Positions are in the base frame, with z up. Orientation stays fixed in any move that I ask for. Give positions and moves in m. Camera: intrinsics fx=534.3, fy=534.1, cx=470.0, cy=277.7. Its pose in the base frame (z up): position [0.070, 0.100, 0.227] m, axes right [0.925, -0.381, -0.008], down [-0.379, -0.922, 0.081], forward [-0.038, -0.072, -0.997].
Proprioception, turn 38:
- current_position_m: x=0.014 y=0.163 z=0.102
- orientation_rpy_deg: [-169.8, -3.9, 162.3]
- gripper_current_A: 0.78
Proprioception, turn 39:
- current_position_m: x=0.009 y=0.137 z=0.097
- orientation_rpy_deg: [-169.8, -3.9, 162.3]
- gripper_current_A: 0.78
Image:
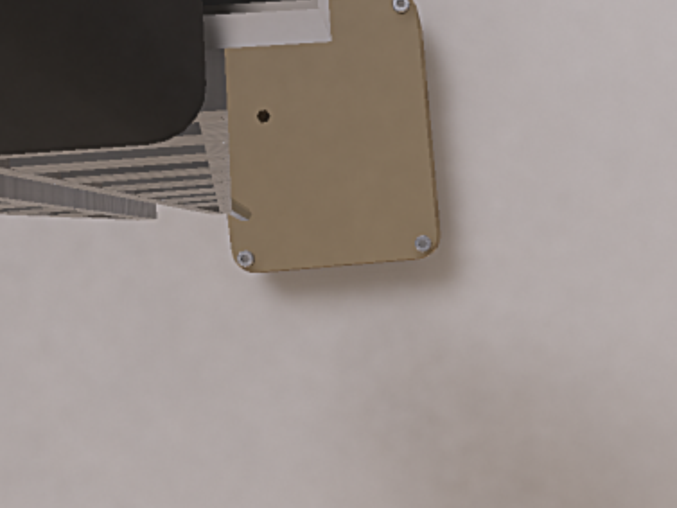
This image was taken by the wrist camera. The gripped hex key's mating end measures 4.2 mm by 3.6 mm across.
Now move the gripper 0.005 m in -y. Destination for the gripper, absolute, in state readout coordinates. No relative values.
x=0.009 y=0.132 z=0.097

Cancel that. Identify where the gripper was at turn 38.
x=0.014 y=0.163 z=0.102

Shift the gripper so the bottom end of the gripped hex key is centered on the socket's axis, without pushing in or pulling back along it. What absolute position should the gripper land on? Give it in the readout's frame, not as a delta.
x=0.017 y=0.172 z=0.097
